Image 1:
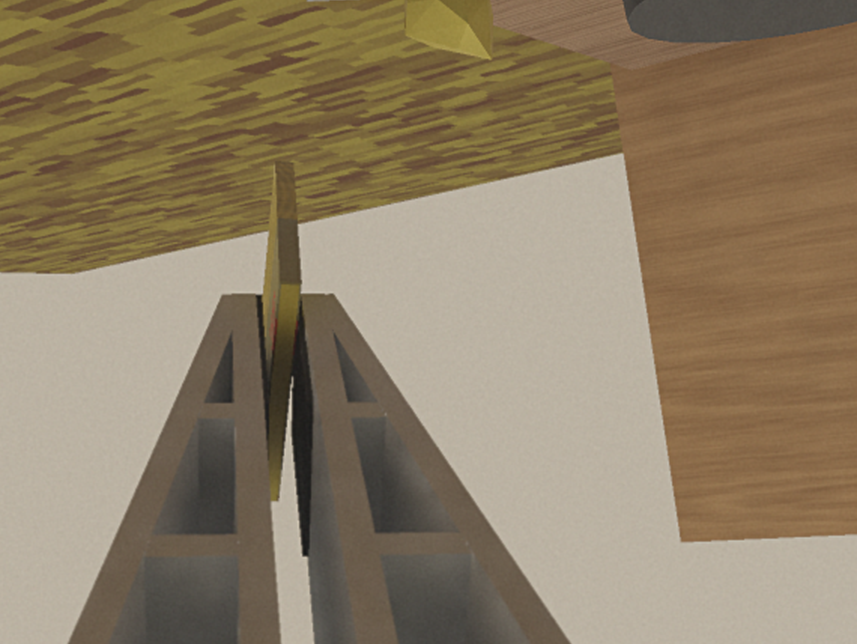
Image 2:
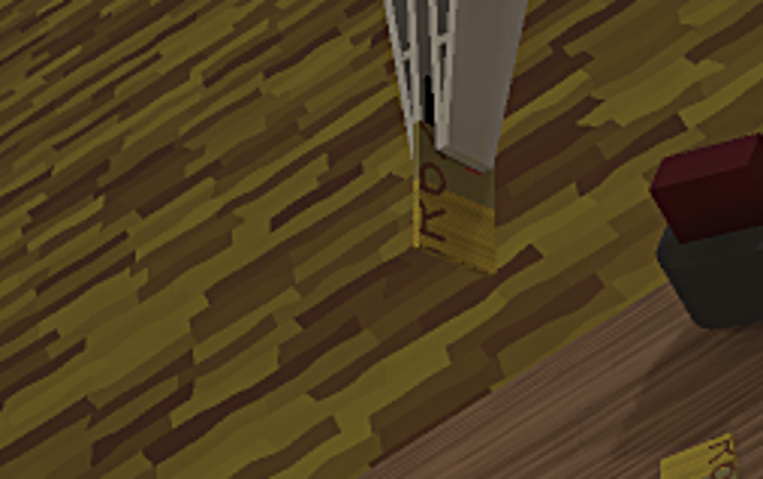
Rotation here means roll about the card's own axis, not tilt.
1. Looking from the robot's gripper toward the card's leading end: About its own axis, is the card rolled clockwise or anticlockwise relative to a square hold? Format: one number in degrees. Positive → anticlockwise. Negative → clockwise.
-4.2
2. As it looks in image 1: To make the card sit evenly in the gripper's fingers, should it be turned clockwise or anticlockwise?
Anticlockwise
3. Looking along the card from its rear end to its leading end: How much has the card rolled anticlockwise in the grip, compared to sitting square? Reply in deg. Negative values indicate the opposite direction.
-4.2
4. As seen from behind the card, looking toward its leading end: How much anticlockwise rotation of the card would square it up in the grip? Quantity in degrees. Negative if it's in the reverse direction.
4.2
